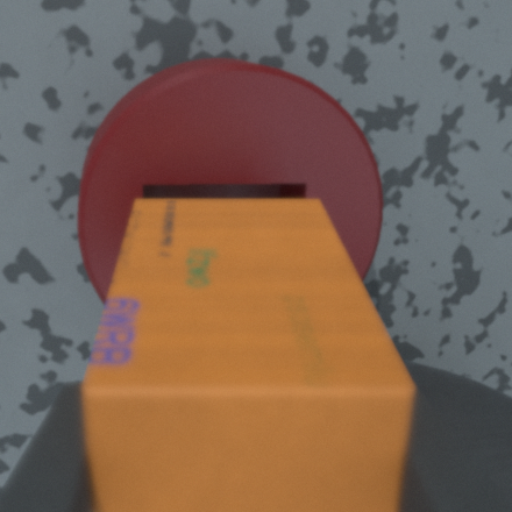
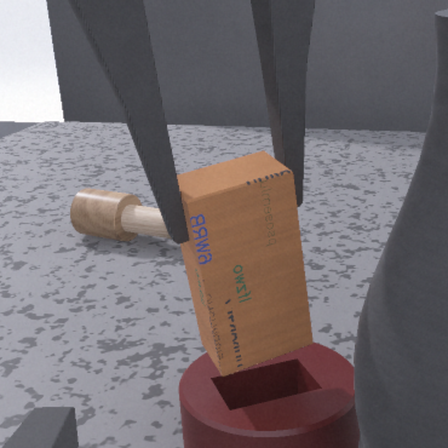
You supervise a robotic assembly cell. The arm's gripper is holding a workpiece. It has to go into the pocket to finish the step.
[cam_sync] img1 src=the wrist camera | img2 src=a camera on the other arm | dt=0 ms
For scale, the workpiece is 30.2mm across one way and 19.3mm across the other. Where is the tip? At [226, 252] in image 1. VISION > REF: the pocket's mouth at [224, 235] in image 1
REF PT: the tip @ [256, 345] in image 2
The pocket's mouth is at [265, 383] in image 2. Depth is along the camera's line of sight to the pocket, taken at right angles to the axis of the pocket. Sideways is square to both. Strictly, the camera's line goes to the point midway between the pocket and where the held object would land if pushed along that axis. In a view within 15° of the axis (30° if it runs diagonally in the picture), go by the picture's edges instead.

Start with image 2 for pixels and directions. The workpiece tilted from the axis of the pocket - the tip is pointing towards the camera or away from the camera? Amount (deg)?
7 degrees away

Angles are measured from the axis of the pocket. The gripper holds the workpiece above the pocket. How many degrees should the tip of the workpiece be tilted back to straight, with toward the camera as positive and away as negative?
+7°

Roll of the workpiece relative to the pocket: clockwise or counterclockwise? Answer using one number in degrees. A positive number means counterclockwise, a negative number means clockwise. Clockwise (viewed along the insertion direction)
2

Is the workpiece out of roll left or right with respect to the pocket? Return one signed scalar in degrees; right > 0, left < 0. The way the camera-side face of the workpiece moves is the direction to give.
2

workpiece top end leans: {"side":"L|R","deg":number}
{"side":"L","deg":6}

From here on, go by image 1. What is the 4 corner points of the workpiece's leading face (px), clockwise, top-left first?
[139, 201], [314, 201], [308, 300], [142, 300]

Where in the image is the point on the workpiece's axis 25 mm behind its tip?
[232, 318]

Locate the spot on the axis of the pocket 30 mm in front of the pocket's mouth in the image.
[257, 291]

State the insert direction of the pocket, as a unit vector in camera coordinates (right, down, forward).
[-0.14, -0.30, 0.94]

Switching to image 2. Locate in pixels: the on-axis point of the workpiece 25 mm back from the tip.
[245, 277]

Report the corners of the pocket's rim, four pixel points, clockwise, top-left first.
[210, 378], [297, 358], [322, 388], [229, 410]

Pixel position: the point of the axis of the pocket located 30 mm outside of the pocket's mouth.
[262, 299]

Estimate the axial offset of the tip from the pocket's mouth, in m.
0.014

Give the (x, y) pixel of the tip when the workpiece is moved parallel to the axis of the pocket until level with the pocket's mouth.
[258, 382]

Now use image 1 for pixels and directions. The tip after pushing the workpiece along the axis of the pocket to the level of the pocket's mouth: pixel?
[214, 230]

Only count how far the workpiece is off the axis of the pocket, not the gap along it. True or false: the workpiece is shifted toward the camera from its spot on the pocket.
True
